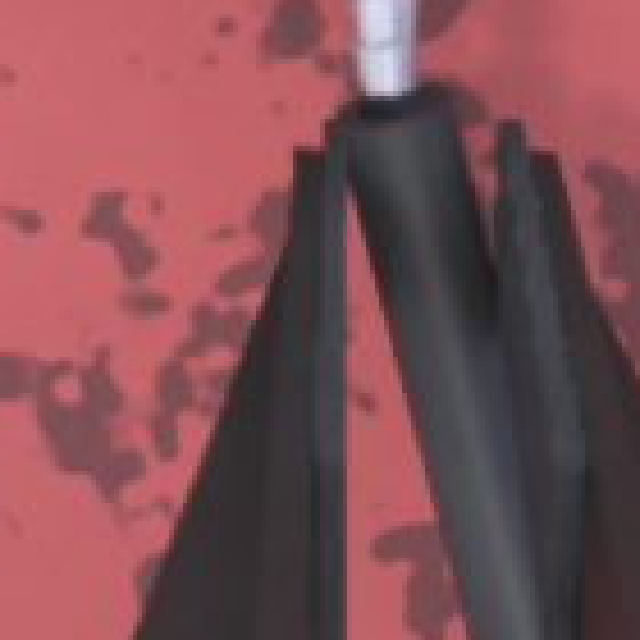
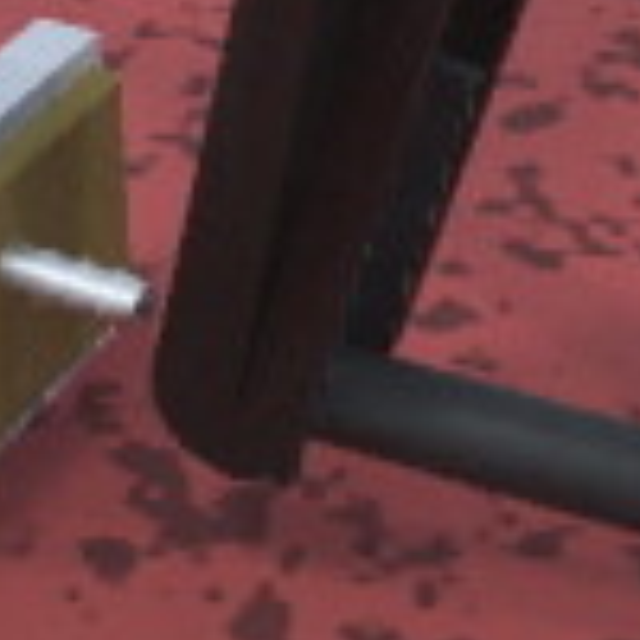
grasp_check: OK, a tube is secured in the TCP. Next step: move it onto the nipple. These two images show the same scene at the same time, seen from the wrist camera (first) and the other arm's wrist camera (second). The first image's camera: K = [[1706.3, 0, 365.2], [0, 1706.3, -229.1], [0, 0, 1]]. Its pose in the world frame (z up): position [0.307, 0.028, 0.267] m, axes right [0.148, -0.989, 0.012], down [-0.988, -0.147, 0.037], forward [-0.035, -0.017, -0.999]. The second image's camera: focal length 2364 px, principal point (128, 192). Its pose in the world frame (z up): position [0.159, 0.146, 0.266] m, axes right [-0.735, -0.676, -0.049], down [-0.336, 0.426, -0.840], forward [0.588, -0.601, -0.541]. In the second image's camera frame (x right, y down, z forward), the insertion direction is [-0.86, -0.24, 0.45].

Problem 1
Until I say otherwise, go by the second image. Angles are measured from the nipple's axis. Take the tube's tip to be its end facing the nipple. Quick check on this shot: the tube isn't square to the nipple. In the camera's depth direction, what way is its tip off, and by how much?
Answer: Toward the camera, 12.8°
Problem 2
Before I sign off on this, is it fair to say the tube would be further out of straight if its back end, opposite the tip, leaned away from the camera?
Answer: Yes
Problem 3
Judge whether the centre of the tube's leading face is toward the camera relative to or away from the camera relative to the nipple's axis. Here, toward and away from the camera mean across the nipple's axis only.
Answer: Away
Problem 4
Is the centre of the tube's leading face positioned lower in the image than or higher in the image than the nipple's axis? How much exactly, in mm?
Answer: Lower, 2.6 mm
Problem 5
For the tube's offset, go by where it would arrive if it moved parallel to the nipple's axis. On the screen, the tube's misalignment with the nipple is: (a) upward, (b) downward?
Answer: (b) downward
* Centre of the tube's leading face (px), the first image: (391, 104)
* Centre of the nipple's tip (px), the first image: (388, 87)
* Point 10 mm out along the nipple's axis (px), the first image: (396, 221)
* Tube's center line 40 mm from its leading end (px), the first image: (509, 569)
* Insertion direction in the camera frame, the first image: [-0.06, -1.00, -0.04]
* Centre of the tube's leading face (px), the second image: (166, 345)
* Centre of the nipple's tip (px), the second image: (144, 308)
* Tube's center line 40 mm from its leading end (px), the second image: (600, 468)
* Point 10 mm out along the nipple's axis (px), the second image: (241, 337)
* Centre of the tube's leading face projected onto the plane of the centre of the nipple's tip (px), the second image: (146, 338)
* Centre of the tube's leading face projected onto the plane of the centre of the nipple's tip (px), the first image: (389, 77)
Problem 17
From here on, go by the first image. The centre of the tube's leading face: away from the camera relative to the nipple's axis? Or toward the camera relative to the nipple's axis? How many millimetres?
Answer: Away, 3.5 mm
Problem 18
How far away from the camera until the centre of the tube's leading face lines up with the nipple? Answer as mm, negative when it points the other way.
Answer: -3.5
